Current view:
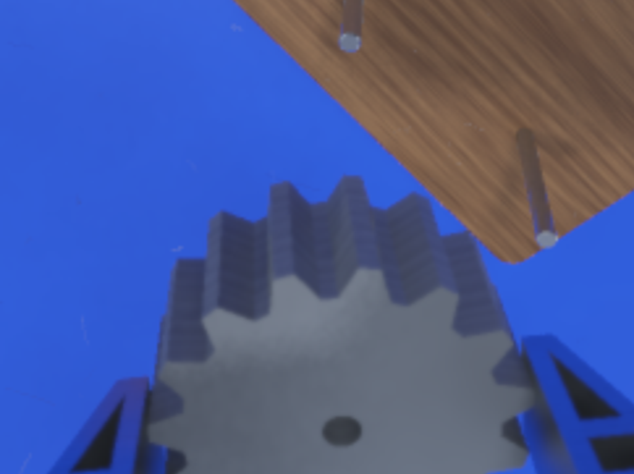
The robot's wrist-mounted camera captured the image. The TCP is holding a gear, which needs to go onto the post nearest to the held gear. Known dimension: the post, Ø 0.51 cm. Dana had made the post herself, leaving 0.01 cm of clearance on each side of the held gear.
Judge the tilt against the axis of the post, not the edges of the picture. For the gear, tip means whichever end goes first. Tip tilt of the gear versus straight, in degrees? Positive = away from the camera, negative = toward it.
+3.6°

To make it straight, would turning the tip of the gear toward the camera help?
Yes

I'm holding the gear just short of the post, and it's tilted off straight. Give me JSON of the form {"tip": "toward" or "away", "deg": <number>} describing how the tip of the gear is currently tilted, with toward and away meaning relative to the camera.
{"tip": "away", "deg": 3.6}

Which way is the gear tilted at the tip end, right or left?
Left

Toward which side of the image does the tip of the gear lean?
Left

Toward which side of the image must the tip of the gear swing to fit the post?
Right

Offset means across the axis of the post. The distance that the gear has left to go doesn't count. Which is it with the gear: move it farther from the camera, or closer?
Move it closer to the camera, 2.5 mm.
